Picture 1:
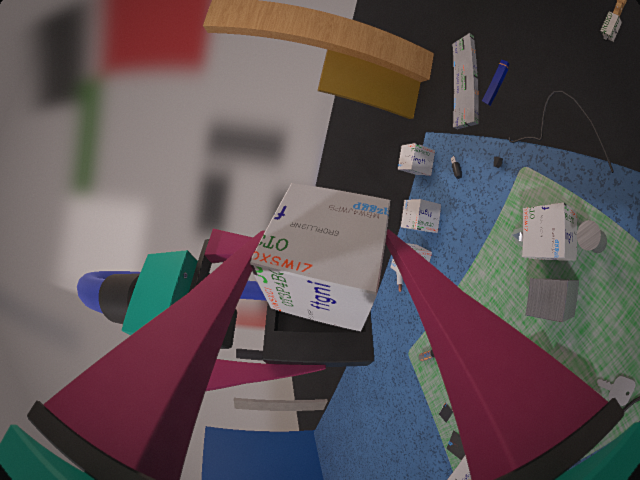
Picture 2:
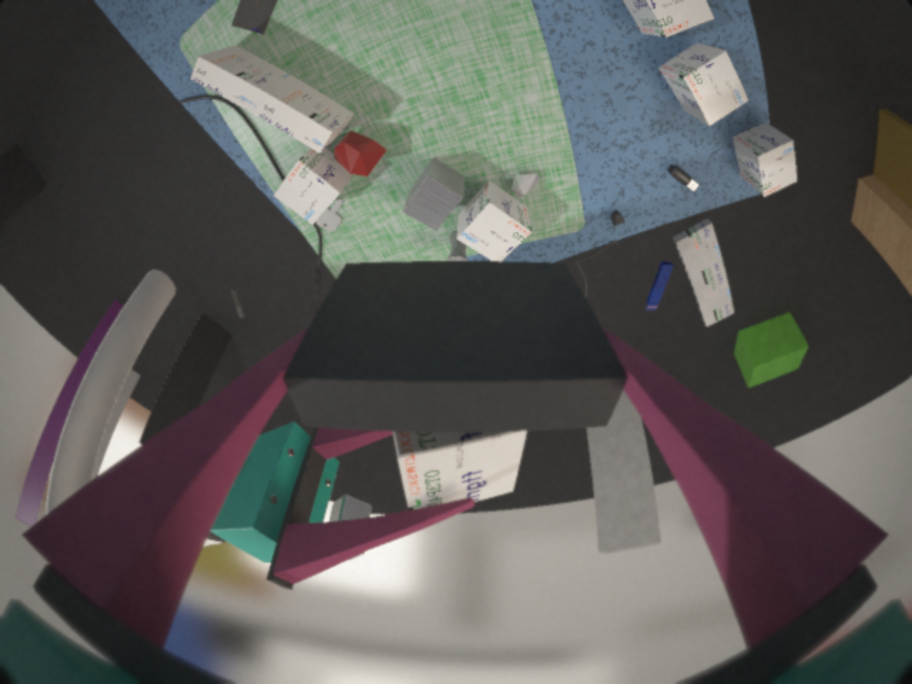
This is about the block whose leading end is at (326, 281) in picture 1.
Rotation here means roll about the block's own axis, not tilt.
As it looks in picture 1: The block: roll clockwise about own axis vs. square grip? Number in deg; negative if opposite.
15
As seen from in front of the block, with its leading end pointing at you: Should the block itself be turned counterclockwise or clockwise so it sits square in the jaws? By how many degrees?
15° clockwise
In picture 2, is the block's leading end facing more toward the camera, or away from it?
Toward
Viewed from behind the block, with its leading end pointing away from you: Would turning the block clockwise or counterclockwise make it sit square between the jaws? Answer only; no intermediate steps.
Counterclockwise
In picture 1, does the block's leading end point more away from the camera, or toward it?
Away
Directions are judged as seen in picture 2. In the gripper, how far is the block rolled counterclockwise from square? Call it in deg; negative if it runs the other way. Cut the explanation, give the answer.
15
